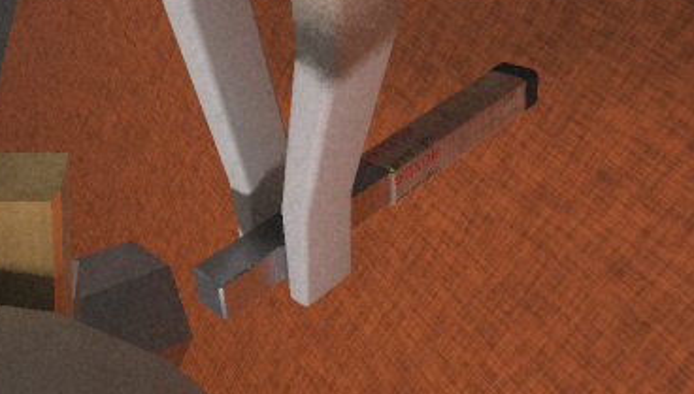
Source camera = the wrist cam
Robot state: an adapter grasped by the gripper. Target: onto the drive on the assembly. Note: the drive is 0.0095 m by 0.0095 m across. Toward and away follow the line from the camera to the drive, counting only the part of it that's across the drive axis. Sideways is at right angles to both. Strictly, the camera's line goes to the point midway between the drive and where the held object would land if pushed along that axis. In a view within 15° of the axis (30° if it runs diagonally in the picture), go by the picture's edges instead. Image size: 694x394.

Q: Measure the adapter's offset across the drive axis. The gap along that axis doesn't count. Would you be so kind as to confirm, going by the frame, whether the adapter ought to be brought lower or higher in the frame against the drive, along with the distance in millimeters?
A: Lower, 3.5 mm
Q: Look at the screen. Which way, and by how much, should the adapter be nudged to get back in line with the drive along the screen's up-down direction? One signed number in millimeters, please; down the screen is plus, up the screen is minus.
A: +3.5 mm
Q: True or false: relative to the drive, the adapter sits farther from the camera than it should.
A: False
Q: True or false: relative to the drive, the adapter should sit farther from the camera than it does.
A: True
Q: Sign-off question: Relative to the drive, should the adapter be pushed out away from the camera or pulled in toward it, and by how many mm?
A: Out away from the camera, 45.0 mm
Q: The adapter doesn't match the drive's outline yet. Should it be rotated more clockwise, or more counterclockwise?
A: It should be rotated more counterclockwise.
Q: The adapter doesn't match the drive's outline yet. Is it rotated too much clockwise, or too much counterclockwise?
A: It's rotated too much clockwise.
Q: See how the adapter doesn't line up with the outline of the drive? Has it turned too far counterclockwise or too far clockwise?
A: clockwise
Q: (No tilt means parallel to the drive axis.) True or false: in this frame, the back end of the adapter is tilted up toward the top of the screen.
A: True
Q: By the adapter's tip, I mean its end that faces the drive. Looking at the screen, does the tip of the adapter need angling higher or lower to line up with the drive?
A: Higher
